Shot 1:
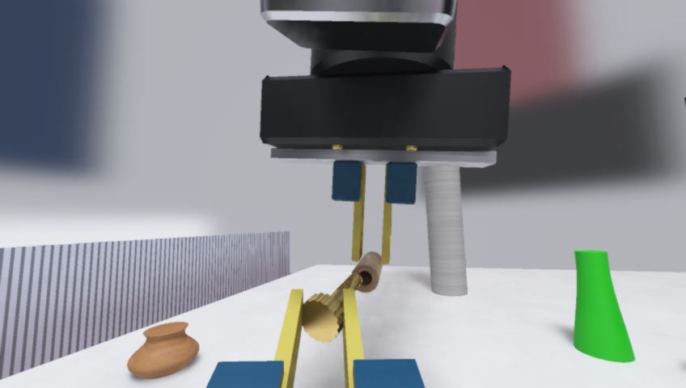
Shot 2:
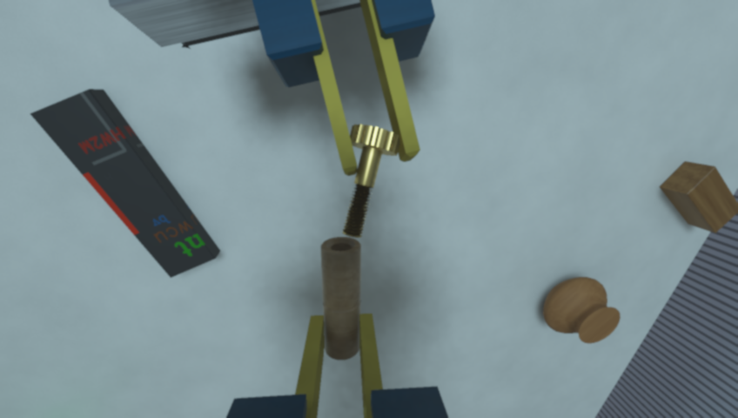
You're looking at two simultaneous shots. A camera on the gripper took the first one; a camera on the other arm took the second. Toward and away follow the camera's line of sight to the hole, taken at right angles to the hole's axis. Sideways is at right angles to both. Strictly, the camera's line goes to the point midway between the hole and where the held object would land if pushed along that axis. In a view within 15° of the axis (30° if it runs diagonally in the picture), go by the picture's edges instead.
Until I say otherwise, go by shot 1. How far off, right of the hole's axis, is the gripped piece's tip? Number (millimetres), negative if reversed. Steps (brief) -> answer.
Tip at [356, 279], hole at [364, 278]
Gap along the axis ≈ 3.1 mm
Pushed straight in, it lands at [357, 277]
Its miss has a component of 7.0 px left
Scale that way ≈ 2.41 px/mm
Offset = 7.0 / 2.41 = 2.9 mm
Answer: -2.9
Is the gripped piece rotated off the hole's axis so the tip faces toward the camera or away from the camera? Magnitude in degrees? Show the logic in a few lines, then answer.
If it were straight, the gripped piece would be seen about 16° from end-on
It's seen about 35° from end-on
Its tail end leans 35 - 16 = 19° away from the camera, so its tip points toward the camera
Answer: toward, 19°
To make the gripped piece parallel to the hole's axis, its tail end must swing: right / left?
right
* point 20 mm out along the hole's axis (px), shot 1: [357, 292]
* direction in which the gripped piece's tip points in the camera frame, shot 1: [0.42, -0.16, 0.89]
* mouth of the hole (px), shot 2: [341, 244]
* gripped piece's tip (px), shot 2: [351, 235]
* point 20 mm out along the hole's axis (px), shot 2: [340, 178]
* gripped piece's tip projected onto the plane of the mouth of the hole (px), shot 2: [351, 244]
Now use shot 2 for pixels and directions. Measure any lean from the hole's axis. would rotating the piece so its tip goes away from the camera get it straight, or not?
yes
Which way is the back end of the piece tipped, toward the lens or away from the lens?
Away from the lens
